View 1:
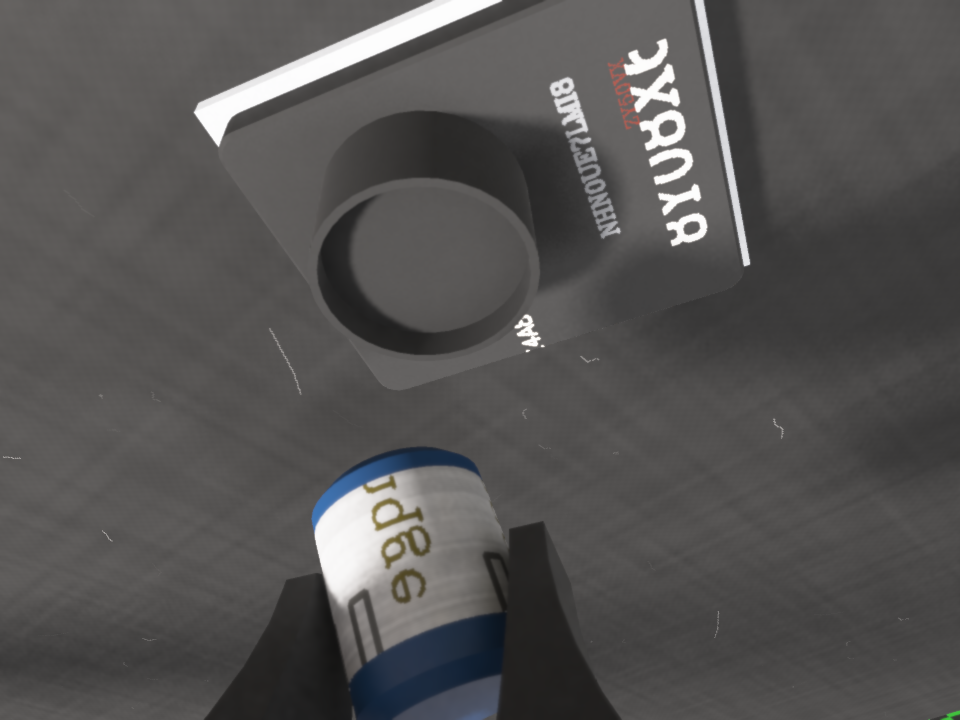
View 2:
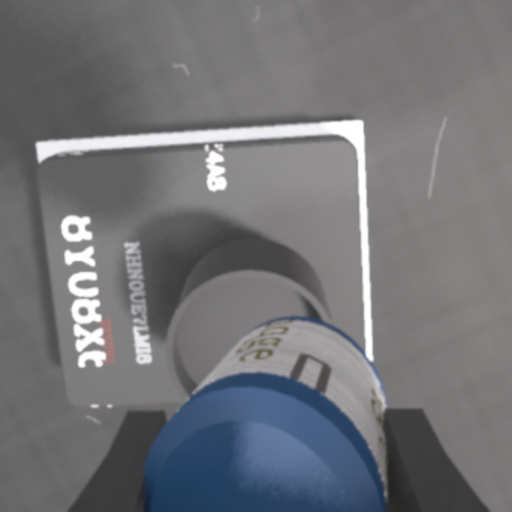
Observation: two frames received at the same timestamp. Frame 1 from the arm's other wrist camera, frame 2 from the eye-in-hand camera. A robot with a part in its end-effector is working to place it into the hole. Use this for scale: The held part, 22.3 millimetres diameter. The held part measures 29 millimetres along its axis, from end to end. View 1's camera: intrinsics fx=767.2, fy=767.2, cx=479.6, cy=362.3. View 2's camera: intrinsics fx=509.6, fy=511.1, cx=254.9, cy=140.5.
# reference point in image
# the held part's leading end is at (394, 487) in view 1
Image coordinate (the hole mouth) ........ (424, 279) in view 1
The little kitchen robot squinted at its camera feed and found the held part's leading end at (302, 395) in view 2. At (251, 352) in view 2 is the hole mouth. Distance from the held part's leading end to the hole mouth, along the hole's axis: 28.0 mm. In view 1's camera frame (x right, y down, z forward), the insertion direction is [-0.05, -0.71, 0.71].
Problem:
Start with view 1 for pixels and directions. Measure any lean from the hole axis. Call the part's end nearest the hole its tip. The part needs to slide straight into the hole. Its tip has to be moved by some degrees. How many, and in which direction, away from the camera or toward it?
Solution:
6 degrees, away from the camera.
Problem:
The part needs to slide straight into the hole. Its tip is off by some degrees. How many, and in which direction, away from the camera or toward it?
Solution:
6 degrees, toward the camera.
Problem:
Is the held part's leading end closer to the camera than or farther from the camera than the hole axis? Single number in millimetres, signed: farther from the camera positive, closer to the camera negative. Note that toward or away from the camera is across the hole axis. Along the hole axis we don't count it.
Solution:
13
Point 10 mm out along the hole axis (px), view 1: (424, 325)
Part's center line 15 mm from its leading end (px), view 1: (426, 593)
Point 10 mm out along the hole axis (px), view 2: (249, 384)
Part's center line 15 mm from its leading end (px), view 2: (281, 451)
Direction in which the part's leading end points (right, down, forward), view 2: [0.25, 0.07, 0.97]
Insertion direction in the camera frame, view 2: [0.02, -0.14, 0.99]
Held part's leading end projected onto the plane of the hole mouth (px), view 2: (292, 303)
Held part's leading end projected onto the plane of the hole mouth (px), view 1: (399, 341)
